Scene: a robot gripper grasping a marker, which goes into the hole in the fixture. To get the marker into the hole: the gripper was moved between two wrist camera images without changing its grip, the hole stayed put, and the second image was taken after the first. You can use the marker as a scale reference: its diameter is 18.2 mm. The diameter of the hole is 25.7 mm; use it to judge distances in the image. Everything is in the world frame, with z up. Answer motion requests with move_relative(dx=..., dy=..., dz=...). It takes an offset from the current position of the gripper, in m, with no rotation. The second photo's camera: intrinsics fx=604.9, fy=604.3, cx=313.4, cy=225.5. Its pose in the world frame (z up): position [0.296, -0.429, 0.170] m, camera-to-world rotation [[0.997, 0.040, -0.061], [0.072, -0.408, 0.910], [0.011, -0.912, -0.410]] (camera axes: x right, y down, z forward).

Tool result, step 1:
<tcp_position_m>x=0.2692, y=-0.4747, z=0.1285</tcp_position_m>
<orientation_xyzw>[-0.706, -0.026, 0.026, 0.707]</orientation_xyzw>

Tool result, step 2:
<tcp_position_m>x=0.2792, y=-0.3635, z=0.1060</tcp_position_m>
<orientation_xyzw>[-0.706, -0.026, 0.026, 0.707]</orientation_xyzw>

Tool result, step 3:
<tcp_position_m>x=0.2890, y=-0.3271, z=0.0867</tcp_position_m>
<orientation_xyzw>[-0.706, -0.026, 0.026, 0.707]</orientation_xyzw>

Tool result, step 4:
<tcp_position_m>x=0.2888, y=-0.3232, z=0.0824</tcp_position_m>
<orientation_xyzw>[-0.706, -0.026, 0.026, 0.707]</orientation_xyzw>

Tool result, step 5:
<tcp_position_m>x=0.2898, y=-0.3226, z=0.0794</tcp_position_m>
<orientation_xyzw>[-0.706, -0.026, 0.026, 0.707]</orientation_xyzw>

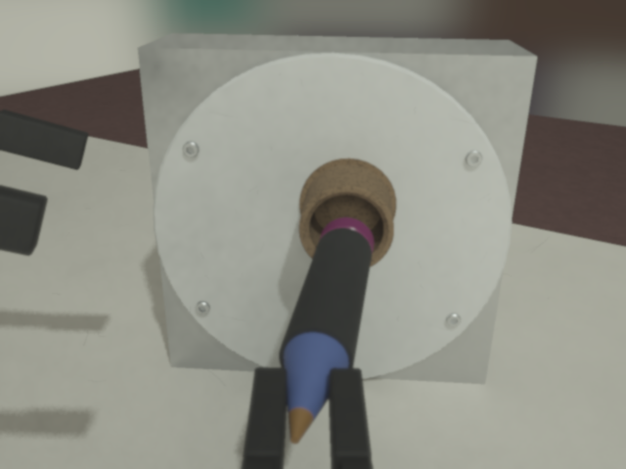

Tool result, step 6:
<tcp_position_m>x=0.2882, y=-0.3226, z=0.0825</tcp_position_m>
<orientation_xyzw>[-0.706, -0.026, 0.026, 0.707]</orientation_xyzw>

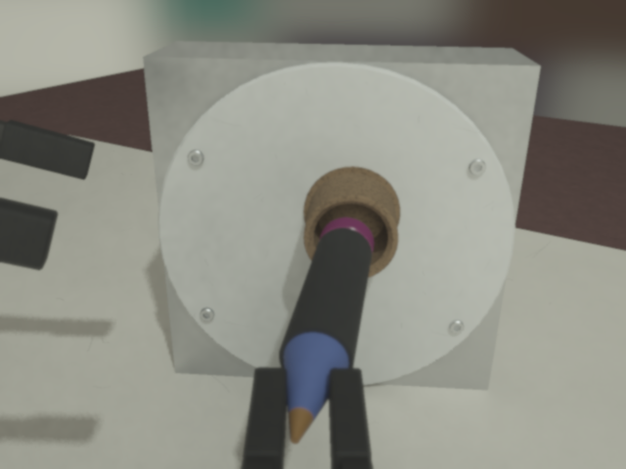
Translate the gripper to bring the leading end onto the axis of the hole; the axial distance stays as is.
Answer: move_relative(dx=0.0011, dy=0.0000, dz=-0.0005)
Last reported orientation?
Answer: [-0.706, -0.026, 0.026, 0.707]
